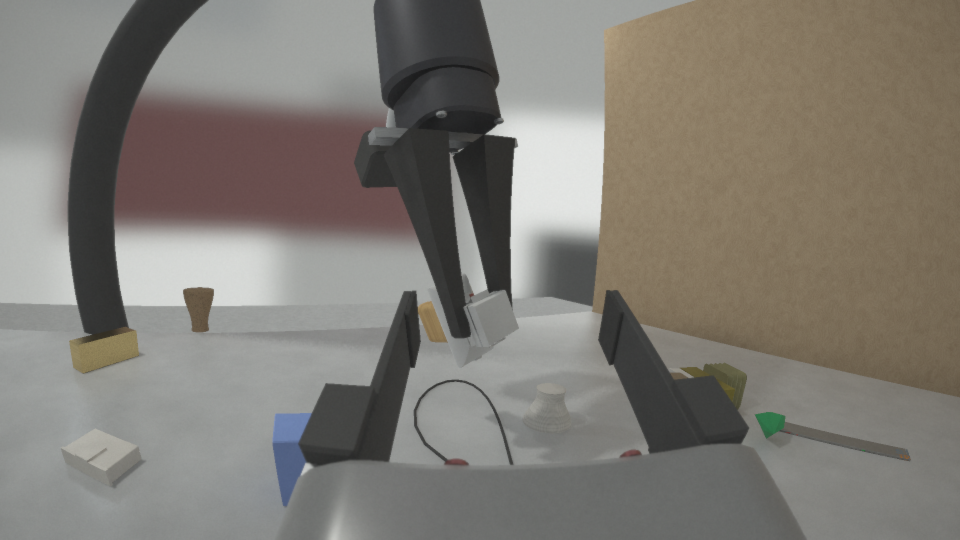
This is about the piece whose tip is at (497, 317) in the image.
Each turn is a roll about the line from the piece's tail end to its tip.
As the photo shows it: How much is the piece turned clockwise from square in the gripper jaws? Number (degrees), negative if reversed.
-12
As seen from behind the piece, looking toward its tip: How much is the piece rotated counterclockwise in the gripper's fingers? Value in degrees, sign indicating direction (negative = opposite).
-12
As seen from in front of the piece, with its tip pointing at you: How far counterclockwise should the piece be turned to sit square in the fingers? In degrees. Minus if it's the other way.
-12
